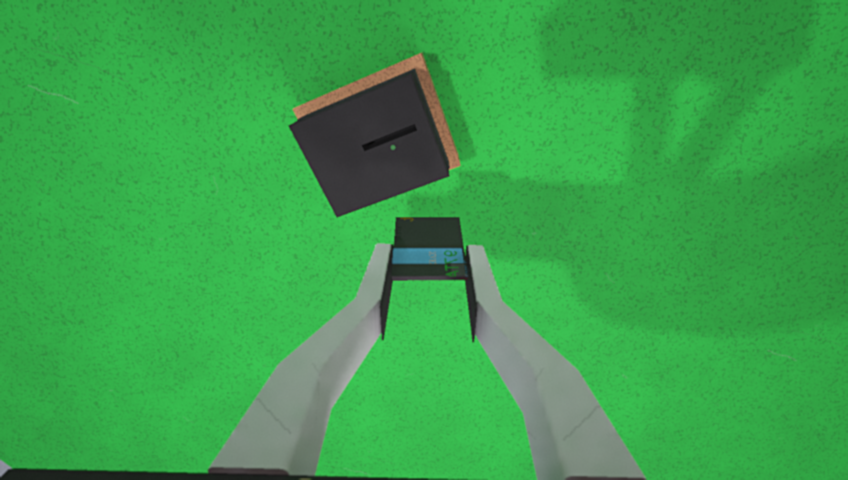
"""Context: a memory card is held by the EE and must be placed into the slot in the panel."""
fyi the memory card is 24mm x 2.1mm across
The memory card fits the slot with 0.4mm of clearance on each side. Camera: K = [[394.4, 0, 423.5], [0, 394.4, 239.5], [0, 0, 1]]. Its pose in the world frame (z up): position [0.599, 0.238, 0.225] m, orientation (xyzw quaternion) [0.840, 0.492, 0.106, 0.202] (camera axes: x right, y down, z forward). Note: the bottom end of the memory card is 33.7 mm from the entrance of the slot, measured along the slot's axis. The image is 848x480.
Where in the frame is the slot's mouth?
(389, 137)
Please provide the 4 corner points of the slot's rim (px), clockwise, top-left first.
(361, 145), (414, 123), (417, 130), (364, 151)
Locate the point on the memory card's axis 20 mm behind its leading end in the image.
(428, 253)
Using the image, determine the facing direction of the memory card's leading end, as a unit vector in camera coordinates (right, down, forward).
[-0.02, -0.63, 0.78]
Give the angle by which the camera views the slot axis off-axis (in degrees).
13.3
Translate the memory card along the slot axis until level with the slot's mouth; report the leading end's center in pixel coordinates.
(428, 189)
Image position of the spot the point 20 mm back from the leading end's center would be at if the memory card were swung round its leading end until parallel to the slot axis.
(426, 242)
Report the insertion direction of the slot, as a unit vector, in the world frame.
[0.00, 0.00, -1.00]
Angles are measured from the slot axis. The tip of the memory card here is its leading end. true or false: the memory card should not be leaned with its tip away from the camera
false
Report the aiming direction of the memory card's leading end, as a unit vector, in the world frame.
[-0.21, 0.07, -0.98]
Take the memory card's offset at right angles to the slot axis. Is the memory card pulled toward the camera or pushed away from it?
pushed
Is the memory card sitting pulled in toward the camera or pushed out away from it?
Pushed out away from the camera, 19.1 mm.
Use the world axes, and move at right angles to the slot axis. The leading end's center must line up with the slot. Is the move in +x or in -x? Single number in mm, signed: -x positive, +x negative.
28.5
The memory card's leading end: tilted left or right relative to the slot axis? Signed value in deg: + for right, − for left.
-4.6
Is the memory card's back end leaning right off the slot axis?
yes
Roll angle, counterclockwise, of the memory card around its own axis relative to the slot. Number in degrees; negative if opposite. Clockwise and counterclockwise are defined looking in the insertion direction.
-21.8
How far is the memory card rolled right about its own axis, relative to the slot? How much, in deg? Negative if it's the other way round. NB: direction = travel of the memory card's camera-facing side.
21.8
